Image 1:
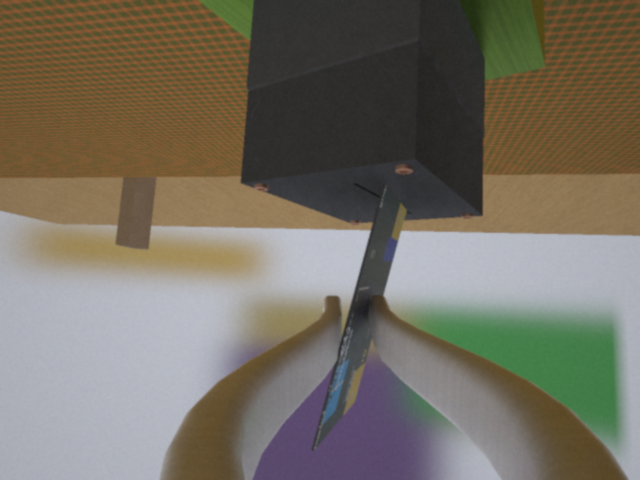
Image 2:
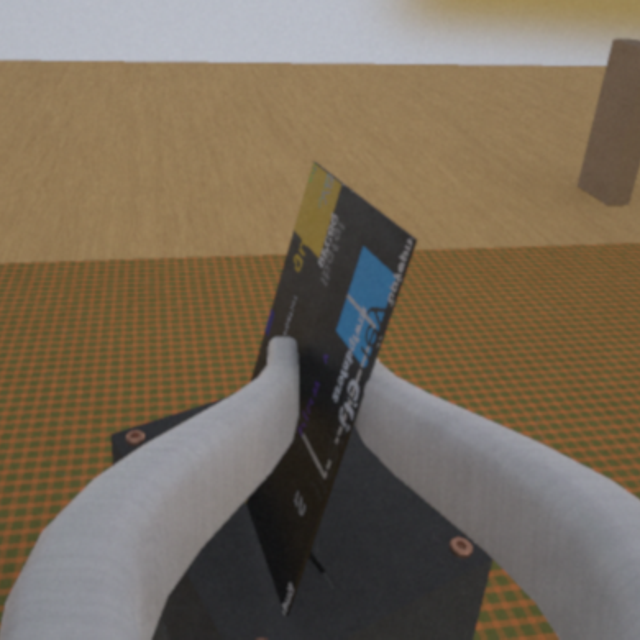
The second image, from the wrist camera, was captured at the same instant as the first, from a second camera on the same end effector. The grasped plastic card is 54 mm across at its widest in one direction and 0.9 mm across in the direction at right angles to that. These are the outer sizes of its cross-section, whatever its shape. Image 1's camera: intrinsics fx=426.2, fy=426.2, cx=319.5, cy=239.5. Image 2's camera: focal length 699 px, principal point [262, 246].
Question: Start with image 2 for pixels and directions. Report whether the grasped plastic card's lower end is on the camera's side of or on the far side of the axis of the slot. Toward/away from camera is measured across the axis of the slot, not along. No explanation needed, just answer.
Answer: camera's side

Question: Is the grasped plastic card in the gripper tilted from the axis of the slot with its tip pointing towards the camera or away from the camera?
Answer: towards

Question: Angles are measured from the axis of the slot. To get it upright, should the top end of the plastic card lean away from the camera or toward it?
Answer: toward

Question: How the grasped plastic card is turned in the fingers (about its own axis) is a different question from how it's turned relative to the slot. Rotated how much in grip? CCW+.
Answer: +17°

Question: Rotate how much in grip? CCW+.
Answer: -17°

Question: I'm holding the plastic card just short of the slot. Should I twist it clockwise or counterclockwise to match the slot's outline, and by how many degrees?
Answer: Counterclockwise, 15 degrees.

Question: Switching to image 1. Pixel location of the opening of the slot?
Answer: [386, 200]

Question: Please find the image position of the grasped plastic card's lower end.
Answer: [396, 199]

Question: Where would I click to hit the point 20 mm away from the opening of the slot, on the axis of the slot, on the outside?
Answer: [385, 250]

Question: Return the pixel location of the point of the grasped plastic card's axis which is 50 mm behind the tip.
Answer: [361, 329]

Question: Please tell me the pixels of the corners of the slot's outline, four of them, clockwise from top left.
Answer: [353, 184], [357, 183], [412, 213], [409, 213]

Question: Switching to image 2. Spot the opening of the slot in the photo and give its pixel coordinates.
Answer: [264, 494]

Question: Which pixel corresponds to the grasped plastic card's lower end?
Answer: [254, 524]

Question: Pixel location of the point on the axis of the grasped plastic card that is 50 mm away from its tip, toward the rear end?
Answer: [310, 345]

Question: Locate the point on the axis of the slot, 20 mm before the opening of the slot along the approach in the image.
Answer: [267, 434]

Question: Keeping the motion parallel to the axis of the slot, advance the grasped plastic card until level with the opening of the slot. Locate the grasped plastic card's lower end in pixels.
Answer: [254, 531]

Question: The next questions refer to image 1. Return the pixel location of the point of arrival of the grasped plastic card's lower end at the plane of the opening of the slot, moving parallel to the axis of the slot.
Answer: [397, 193]

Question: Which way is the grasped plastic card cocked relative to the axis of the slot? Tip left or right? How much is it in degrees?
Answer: right, 13°

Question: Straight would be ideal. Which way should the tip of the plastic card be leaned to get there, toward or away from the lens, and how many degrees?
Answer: Away from the lens, 6°

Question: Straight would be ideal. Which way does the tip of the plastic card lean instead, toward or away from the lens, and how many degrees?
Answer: Toward the lens, 6°
